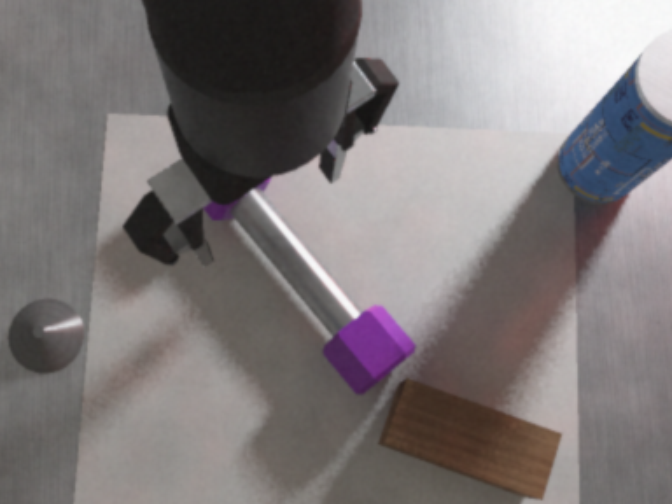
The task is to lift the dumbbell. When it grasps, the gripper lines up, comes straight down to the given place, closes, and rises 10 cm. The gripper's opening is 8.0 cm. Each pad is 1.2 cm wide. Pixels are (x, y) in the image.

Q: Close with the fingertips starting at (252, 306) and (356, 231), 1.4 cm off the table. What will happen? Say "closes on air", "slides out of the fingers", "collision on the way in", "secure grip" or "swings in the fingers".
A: secure grip
